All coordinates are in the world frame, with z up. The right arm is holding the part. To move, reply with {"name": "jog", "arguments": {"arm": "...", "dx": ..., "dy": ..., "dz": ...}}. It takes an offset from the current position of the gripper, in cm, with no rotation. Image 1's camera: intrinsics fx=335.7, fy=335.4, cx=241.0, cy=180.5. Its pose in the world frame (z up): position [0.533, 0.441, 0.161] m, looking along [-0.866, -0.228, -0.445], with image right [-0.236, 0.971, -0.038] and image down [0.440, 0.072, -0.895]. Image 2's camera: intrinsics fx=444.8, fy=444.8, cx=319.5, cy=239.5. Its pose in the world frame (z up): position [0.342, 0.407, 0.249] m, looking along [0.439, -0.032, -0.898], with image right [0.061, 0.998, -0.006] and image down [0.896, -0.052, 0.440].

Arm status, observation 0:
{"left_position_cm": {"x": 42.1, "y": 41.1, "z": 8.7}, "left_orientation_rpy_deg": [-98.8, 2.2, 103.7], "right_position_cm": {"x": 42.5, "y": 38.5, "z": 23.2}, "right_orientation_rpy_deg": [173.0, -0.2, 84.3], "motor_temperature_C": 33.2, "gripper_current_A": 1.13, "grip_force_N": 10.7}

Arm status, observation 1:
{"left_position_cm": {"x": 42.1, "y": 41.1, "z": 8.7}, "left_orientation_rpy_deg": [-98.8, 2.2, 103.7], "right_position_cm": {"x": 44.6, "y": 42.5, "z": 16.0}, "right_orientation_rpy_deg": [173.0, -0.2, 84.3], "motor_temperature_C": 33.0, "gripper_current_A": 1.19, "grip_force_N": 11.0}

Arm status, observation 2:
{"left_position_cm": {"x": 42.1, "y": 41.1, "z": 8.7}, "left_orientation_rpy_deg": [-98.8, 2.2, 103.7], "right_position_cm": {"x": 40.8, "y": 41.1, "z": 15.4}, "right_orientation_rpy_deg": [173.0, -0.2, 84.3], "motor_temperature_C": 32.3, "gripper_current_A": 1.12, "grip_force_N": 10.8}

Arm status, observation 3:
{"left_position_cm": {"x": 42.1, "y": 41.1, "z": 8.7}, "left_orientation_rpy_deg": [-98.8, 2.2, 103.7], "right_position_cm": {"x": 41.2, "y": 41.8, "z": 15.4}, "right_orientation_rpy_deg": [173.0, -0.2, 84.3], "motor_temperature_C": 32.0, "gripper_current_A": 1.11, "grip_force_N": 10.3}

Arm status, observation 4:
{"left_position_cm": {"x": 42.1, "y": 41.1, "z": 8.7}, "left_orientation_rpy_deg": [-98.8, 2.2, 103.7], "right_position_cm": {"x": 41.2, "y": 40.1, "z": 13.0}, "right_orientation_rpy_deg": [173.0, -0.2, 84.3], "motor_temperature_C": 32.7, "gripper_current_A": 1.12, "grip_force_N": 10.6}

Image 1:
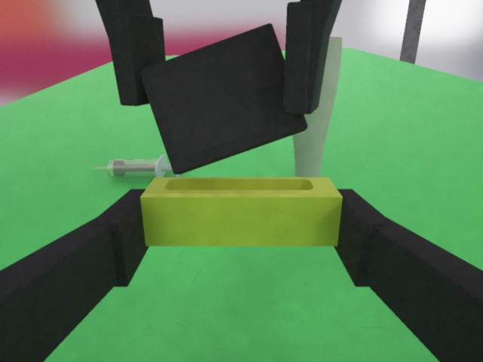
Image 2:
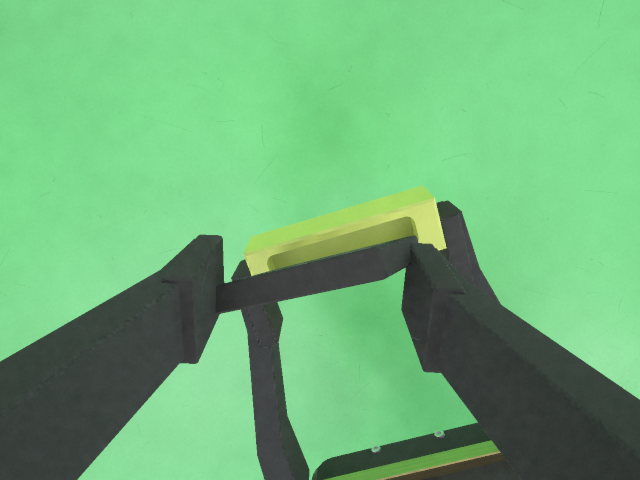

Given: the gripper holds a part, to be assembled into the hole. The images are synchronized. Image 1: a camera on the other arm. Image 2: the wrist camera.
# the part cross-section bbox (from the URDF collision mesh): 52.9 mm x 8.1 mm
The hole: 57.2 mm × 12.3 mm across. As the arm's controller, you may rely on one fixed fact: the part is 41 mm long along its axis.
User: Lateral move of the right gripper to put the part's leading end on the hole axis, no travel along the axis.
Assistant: {"name": "jog", "arguments": {"arm": "right", "dx": 0.0, "dy": -0.1, "dz": 0.0}}
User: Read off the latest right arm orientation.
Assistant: [173.0, -0.2, 84.3]
